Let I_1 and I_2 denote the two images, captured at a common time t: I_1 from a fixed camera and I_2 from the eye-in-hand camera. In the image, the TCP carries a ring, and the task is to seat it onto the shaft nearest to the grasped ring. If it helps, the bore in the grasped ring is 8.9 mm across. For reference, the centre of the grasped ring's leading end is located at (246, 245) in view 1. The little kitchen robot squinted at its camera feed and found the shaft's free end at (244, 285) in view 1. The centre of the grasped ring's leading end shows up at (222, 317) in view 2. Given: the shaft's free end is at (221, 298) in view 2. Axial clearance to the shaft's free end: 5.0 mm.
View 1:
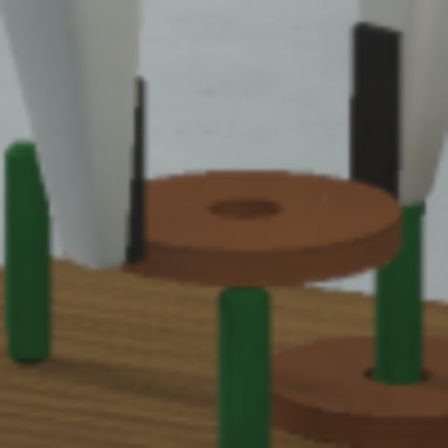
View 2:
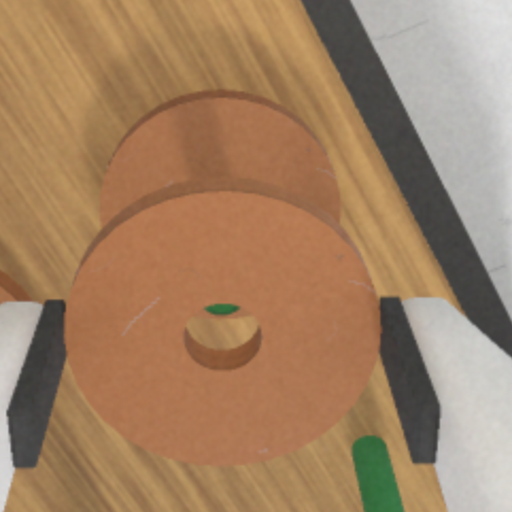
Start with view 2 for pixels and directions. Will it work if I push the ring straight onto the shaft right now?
Yes. It's lined up and straight, so slide it straight on.
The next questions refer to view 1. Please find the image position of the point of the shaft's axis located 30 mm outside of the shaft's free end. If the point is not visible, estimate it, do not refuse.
(245, 39)
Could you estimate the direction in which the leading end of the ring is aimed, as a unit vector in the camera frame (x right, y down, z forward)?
[0.05, 0.96, 0.26]
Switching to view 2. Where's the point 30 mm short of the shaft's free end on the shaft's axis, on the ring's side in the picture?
(225, 455)
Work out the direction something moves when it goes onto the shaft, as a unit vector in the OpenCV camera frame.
[0.00, -0.38, 0.93]
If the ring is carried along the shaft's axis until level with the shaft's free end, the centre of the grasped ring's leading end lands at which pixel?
(221, 296)
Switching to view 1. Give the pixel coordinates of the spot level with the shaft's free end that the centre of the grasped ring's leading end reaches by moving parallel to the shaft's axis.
(246, 286)
